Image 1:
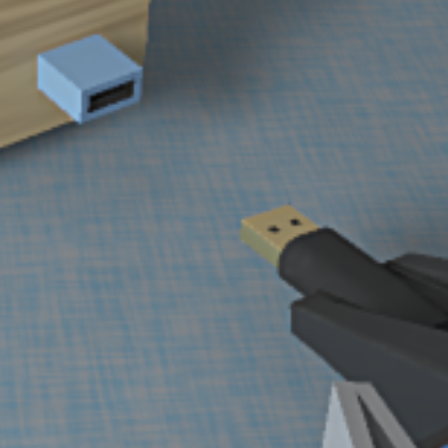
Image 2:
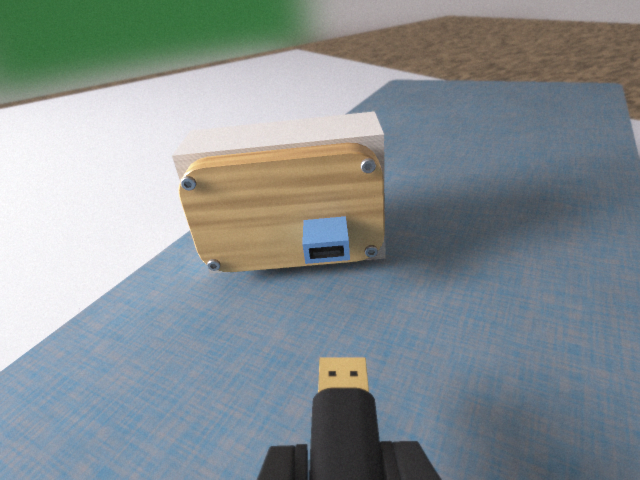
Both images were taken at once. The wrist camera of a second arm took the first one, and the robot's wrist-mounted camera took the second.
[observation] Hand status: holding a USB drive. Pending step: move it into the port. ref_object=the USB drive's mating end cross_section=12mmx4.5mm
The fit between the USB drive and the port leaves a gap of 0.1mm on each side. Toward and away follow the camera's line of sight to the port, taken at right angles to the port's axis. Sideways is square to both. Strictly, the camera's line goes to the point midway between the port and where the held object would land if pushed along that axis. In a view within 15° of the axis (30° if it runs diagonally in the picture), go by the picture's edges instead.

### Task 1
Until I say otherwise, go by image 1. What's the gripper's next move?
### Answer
Swing the USB drive's back end 2° down in the image and 5° farther from the camera, pivoting on its tip. Turn it 4° counterclockwise, as seen from its back end. Shift the USB drive 4.0 mm closer to the camera. Then guide it straight in.
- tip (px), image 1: [263, 221]
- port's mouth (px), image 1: [111, 96]
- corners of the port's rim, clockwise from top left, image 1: [88, 95], [134, 78], [133, 96], [87, 113]
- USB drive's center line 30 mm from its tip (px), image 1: [373, 303]
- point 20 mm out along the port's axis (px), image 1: [170, 144]
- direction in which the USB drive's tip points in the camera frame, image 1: [-0.50, -0.35, 0.79]
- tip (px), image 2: [342, 362]
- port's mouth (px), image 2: [326, 252]
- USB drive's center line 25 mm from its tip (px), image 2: [345, 453]
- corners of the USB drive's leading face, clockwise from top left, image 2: [319, 356], [365, 356], [365, 369], [319, 369]
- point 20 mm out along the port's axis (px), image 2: [328, 289]
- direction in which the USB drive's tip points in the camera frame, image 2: [0.02, -0.49, 0.87]
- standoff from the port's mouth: 45.9 mm
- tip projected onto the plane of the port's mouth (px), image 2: [335, 258]
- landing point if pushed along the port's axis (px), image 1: [121, 103]
